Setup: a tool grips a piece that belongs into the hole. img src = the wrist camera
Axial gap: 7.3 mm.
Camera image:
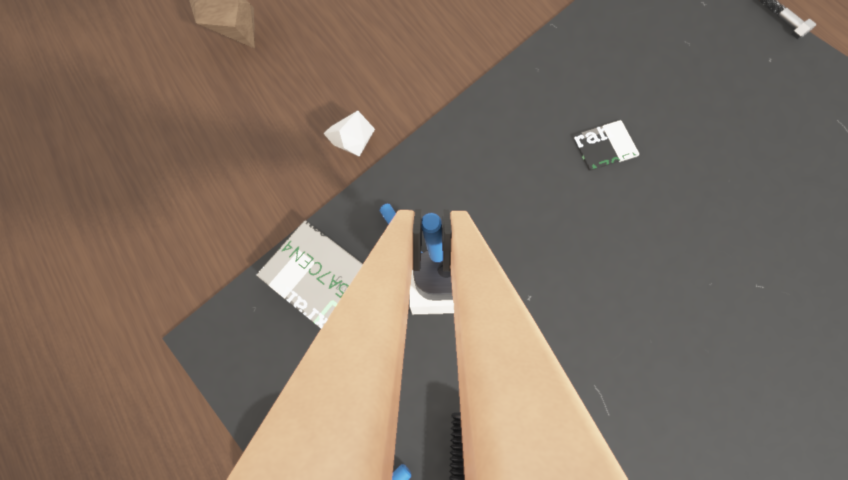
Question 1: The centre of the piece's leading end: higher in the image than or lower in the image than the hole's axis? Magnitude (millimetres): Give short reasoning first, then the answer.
Bottom at (437, 254), hole at (446, 269)
Gap along the axis ≈ 7.3 mm
Pushed straight in, it lands at (437, 258)
Its miss has a component of 10.7 px up in the image
Scale that way ≈ 2.25 px/mm
Offset = 10.7 / 2.25 = 4.8 mm
Final answer: 4.8 mm higher
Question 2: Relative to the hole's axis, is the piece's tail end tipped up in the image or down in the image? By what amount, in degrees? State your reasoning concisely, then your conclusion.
Bottom at (437, 254)
30 mm back along its center line: (432, 232)
If it were straight, that would be at (439, 232)
The difference has a component of 0.3 px up in the image
At about 2.74 px/mm, that's 0.3 / 2.74 = 0.1 mm
Its tail end leans asin(0.1 / 30) = 0° that way
Final answer: 0°
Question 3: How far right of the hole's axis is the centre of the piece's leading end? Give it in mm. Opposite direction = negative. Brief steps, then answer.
Bottom at (437, 254), hole at (446, 269)
Gap along the axis ≈ 7.3 mm
Pushed straight in, it lands at (437, 258)
Its miss has a component of 8.6 px left
Scale that way ≈ 2.32 px/mm
Offset = 8.6 / 2.32 = 3.7 mm
Final answer: -3.7
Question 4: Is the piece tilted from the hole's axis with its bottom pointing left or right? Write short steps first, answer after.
Bottom at (437, 254)
30 mm back along its center line: (432, 232)
If it were straight, that would be at (439, 232)
The difference has a component of 6.2 px left
At about 2.88 px/mm, that's 6.2 / 2.88 = 2.2 mm
Its tail end leans asin(2.2 / 30) = 4° that way, so its bottom points right
Final answer: right
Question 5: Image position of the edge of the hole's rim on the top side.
(445, 261)
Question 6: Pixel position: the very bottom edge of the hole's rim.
(446, 277)
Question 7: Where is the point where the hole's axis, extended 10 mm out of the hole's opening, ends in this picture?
(446, 264)
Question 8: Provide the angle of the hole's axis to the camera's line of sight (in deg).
13
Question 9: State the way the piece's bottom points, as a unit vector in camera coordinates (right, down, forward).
[0.09, 0.29, 0.95]
